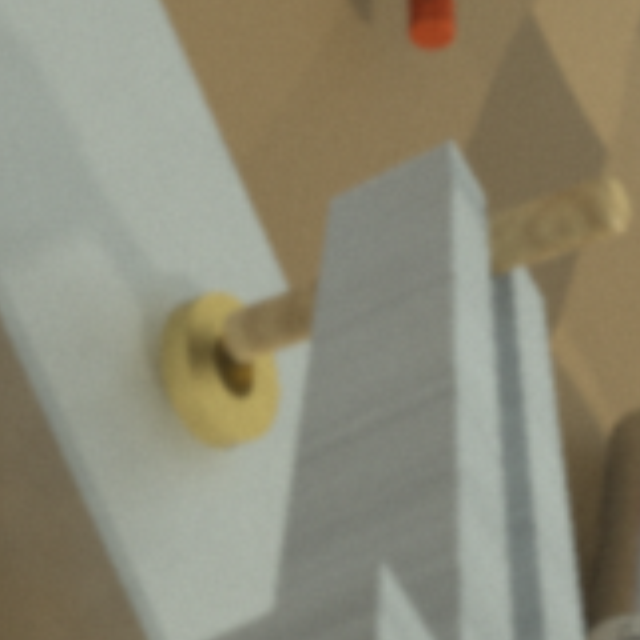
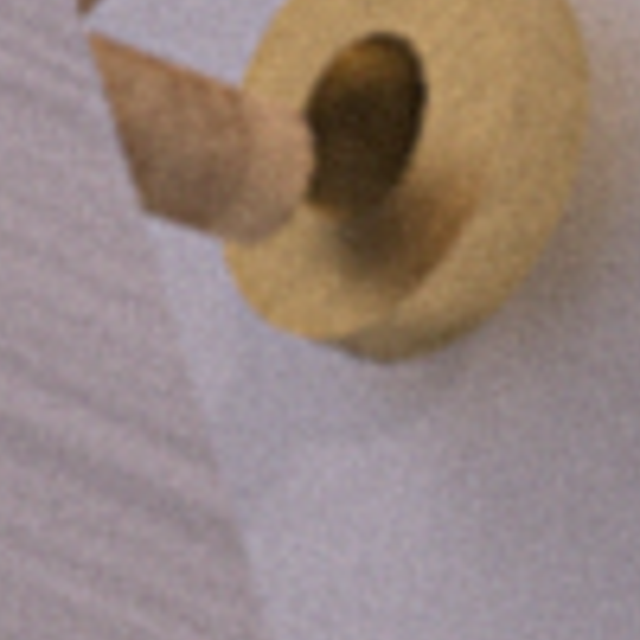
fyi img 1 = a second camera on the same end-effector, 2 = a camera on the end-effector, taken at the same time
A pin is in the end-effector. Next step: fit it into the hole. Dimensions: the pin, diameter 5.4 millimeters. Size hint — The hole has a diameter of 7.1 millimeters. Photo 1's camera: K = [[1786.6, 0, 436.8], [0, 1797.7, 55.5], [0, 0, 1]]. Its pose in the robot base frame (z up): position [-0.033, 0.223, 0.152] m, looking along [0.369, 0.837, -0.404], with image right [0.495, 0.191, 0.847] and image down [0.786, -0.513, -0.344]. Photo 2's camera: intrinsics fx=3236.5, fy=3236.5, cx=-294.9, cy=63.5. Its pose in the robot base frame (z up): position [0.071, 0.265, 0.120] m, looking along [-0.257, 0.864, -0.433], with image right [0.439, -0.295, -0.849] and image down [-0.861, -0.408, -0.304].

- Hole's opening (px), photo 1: (234, 365)
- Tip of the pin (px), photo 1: (234, 338)
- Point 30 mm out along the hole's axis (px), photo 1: (484, 279)
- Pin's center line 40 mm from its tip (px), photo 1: (577, 216)
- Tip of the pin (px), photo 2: (274, 180)
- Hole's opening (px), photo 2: (358, 125)
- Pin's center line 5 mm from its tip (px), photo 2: (164, 140)
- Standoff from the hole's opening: 2.0 mm
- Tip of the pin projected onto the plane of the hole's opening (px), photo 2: (317, 196)
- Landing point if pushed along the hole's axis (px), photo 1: (218, 343)
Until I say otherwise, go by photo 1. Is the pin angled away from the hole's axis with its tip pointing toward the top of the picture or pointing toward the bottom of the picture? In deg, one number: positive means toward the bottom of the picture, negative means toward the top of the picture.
0
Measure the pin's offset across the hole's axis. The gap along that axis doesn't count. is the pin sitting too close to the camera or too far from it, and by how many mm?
too close to the camera, 1.5 mm
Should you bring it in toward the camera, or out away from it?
Out away from it
